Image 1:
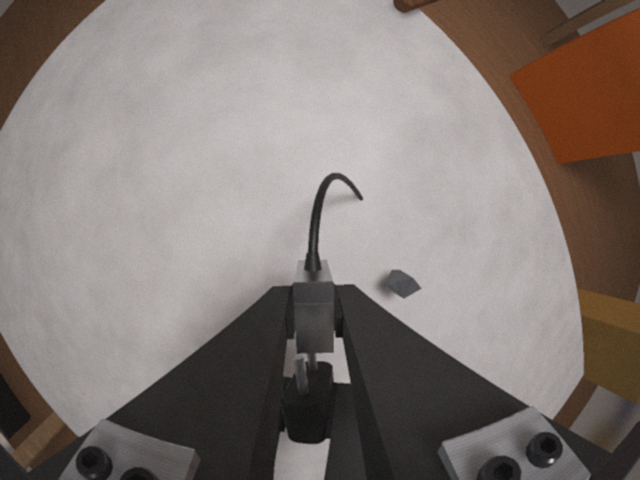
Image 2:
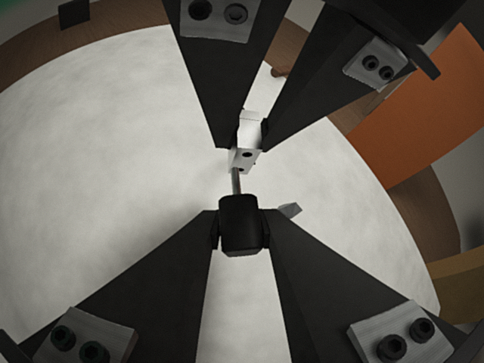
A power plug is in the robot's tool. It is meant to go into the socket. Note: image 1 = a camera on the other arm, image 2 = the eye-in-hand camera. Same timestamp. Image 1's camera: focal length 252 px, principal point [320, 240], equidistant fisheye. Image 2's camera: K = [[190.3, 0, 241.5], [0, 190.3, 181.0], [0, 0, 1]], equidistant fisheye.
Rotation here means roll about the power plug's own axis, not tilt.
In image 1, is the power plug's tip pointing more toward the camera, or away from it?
Toward
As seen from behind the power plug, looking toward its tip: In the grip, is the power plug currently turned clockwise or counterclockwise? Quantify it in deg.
0°
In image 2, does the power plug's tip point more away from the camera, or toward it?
Away
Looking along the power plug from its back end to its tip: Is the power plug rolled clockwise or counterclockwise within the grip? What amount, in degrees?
0°
